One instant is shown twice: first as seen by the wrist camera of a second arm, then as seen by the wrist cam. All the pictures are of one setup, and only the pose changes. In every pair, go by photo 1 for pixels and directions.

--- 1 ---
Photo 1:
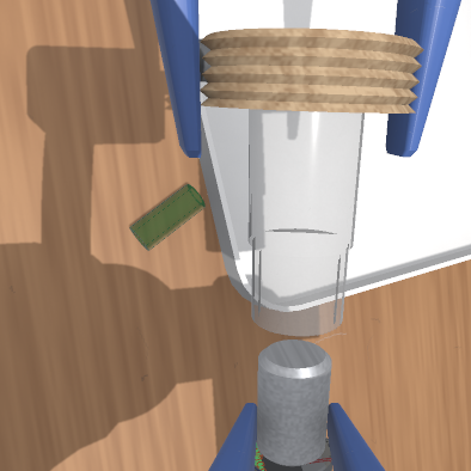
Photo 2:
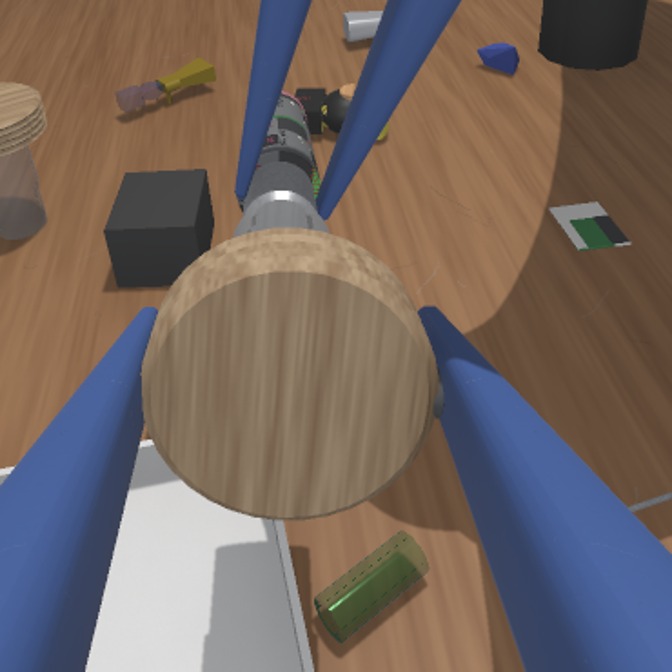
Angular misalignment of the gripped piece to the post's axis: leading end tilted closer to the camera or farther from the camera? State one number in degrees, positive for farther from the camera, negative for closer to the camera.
0
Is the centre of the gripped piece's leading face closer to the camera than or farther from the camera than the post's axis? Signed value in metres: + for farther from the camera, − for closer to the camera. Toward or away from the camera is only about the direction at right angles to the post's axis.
0.000
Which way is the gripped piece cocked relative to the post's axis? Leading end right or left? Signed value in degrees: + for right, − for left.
0
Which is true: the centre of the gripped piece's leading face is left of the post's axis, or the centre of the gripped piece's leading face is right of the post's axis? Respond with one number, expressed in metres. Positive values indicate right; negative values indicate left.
0.000
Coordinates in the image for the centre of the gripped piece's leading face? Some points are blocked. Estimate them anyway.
(297, 316)
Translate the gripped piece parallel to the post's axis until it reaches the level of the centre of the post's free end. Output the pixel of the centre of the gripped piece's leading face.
(295, 353)
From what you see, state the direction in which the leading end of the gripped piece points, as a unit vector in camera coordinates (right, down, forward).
[-0.03, 0.93, 0.37]

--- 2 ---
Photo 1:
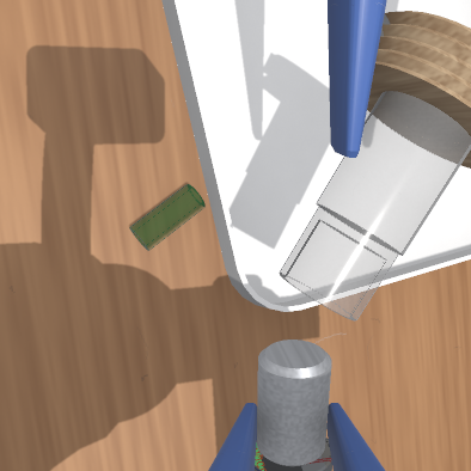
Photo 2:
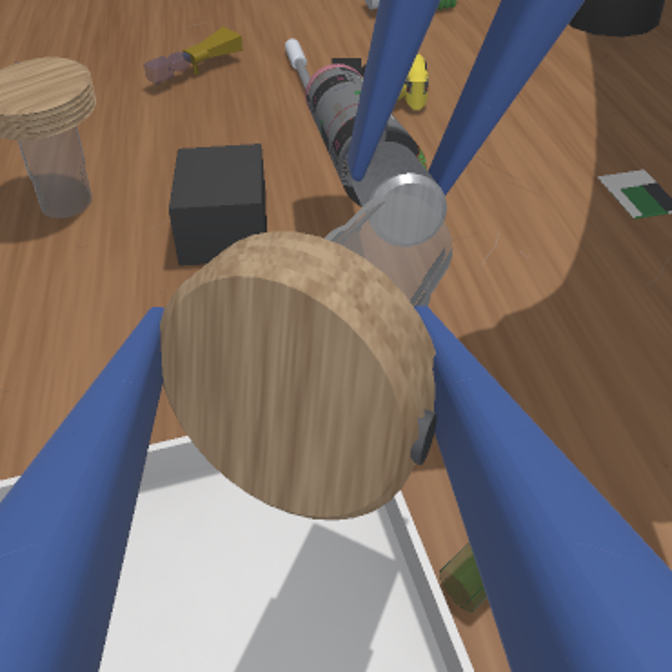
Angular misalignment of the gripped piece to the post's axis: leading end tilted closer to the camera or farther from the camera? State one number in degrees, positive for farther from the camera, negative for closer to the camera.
-15
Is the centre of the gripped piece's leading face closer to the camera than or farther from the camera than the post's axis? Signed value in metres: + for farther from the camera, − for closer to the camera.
0.002
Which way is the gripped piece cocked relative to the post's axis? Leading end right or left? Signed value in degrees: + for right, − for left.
-28
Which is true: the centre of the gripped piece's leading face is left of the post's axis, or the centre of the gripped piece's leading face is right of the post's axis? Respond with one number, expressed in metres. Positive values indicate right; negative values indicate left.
0.006
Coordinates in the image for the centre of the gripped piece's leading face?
(317, 296)
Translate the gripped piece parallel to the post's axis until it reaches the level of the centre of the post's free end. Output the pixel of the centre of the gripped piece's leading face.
(314, 350)
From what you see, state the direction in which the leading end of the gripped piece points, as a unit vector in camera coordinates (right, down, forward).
[-0.51, 0.85, 0.14]

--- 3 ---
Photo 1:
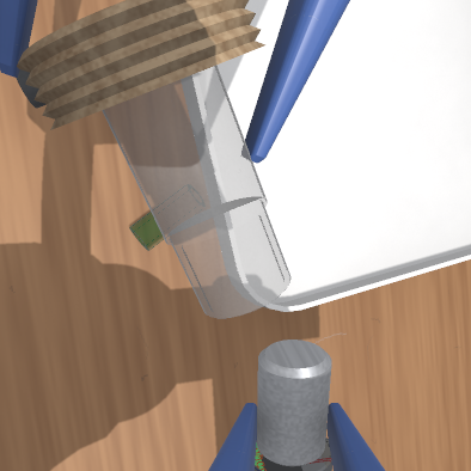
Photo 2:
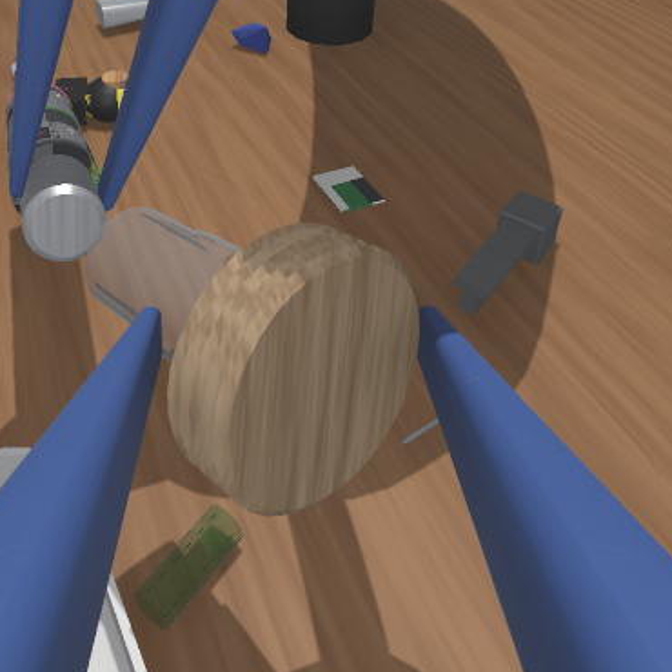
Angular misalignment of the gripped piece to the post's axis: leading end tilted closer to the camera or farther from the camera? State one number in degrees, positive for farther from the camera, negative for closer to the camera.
5
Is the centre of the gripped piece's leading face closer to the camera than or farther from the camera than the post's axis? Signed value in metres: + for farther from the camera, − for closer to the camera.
-0.001
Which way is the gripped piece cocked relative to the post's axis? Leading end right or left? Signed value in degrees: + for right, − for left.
21
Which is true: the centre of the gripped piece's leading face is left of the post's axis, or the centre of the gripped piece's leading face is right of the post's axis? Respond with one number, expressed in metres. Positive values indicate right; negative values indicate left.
-0.015
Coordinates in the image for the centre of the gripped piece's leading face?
(246, 292)
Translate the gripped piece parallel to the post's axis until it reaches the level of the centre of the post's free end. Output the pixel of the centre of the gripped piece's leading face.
(246, 354)
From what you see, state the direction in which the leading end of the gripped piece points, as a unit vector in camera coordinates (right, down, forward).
[0.33, 0.84, 0.43]

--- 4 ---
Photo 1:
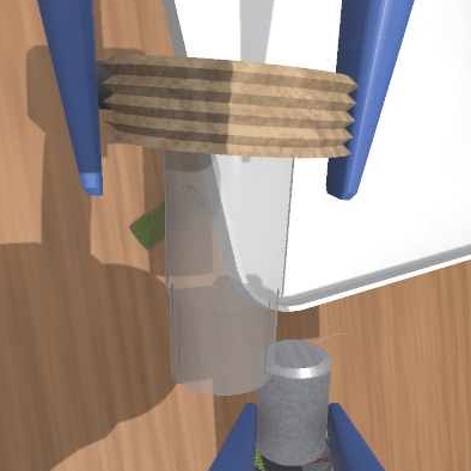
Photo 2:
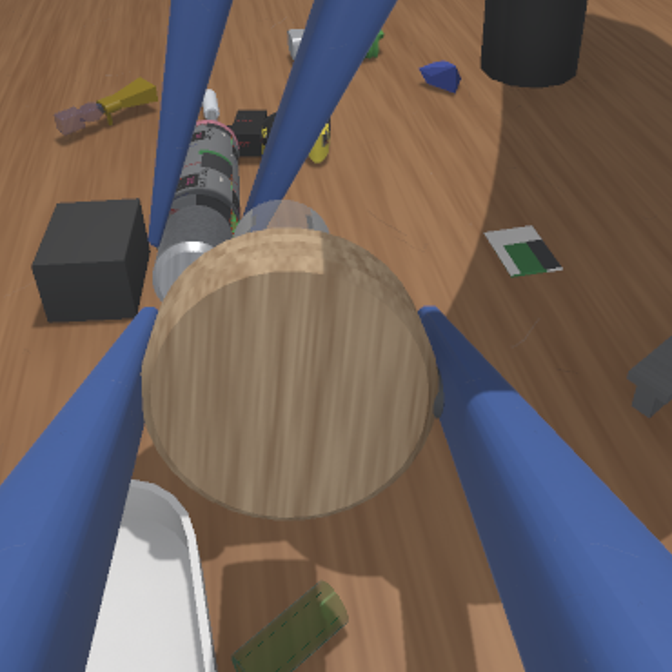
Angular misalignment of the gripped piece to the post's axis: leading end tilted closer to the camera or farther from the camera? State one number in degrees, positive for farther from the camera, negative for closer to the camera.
-1
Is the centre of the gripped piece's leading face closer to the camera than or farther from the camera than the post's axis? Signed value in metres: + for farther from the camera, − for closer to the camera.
-0.018
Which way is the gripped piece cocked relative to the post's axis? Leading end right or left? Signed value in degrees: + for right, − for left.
-2
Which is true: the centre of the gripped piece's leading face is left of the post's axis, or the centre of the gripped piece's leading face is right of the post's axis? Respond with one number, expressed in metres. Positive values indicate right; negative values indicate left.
-0.020
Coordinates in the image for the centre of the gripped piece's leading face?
(222, 368)
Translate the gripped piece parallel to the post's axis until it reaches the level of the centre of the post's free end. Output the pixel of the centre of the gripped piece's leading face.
(222, 384)
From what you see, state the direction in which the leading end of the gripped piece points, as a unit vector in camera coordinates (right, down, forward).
[-0.07, 0.93, 0.36]

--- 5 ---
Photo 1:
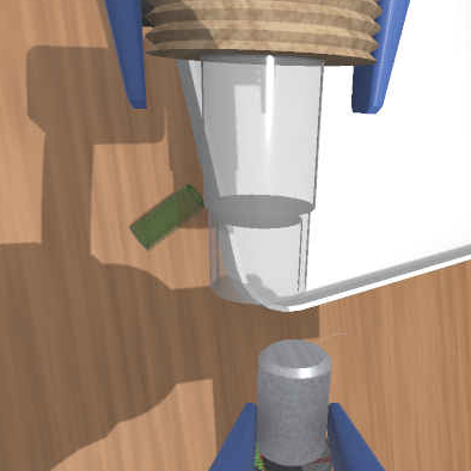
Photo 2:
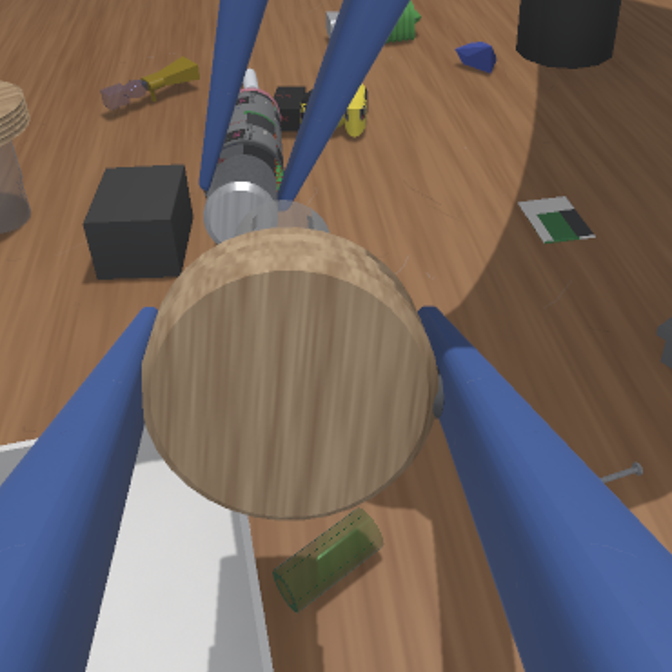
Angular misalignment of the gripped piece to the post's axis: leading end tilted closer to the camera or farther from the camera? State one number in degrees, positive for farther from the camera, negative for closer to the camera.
0
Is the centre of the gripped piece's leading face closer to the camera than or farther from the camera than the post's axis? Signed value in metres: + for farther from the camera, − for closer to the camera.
-0.004
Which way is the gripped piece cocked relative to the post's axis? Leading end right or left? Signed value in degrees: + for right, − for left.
0
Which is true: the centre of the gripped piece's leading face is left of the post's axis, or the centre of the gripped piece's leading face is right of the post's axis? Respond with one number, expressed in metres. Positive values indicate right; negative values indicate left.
-0.011
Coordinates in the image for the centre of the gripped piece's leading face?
(258, 286)
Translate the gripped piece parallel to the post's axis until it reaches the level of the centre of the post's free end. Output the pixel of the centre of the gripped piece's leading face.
(257, 358)
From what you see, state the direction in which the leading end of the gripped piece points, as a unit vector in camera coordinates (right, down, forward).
[-0.03, 0.93, 0.38]
